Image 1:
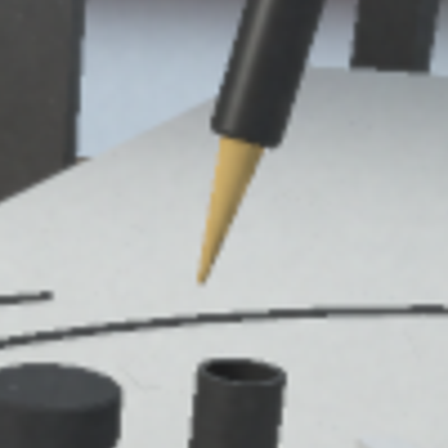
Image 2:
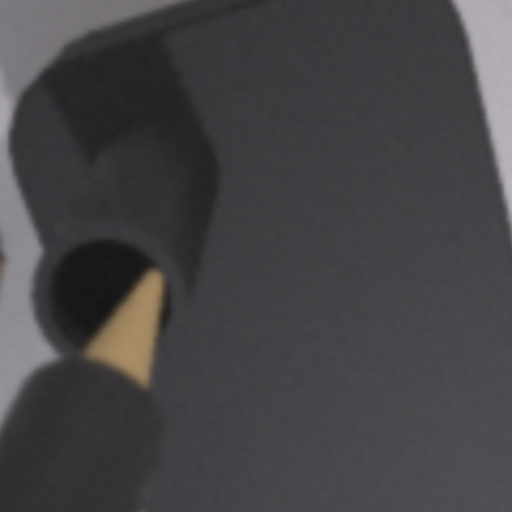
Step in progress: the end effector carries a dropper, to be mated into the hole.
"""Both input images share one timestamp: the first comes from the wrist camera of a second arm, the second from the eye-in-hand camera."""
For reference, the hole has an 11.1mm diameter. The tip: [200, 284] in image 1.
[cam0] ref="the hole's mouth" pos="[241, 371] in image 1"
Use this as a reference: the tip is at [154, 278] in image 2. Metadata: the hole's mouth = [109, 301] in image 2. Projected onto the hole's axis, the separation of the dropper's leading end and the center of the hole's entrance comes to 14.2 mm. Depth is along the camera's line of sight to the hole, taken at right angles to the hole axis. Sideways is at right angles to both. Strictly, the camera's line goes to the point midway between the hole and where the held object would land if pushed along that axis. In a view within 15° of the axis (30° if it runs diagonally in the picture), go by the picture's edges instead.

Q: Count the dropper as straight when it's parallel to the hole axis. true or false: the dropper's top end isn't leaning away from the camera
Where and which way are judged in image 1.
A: false
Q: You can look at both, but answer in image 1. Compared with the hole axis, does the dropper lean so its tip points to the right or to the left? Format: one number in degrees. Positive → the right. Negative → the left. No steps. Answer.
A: -11
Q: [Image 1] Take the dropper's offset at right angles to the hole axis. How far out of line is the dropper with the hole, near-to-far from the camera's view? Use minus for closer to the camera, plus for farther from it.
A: -3 mm
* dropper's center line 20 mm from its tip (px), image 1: [239, 154]
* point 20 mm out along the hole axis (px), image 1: [255, 246]
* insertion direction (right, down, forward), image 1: [-0.04, 0.93, 0.37]
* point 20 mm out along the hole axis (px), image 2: [80, 372]
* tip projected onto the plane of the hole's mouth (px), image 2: [169, 235]
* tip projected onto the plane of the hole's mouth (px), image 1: [192, 372]
